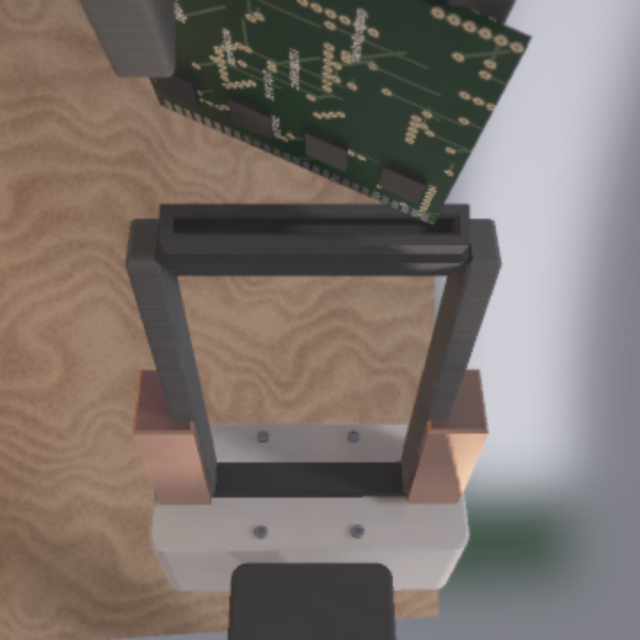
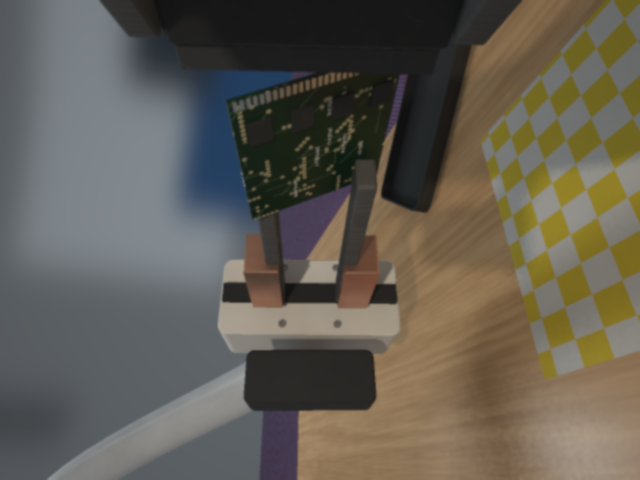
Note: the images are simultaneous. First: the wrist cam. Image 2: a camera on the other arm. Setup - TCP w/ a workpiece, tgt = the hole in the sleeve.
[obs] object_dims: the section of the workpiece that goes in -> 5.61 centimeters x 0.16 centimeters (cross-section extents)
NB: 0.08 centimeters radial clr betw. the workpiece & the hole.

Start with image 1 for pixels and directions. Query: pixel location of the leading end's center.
(298,161)

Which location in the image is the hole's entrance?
(315,224)

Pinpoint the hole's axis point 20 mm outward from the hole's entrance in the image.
(317,192)

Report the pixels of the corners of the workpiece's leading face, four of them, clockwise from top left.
(167,100), (432,216), (428,223), (164,107)

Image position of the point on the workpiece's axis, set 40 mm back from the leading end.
(294,49)

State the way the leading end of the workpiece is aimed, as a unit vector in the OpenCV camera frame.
[-0.01, 0.04, 1.00]

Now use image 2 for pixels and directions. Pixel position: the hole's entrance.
(307,60)

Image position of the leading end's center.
(319,73)

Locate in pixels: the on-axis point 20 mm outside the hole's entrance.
(307,118)

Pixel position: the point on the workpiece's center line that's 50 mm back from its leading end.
(316,177)

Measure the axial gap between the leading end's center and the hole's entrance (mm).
11.1 mm

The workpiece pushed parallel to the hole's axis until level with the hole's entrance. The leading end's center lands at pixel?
(320,38)

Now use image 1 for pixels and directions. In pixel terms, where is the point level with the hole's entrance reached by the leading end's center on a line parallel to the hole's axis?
(298,181)

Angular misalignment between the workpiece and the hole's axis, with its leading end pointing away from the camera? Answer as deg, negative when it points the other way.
-1

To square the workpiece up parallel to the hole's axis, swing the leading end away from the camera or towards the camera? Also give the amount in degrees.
away, 1°

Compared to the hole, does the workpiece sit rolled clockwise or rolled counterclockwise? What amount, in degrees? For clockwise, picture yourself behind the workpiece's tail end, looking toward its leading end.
clockwise, 24°

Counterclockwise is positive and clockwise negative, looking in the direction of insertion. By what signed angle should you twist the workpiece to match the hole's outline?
+24°

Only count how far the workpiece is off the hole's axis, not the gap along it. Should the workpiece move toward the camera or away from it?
toward

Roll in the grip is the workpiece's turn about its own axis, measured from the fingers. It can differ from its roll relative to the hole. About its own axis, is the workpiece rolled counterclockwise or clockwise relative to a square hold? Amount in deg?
clockwise, 24°
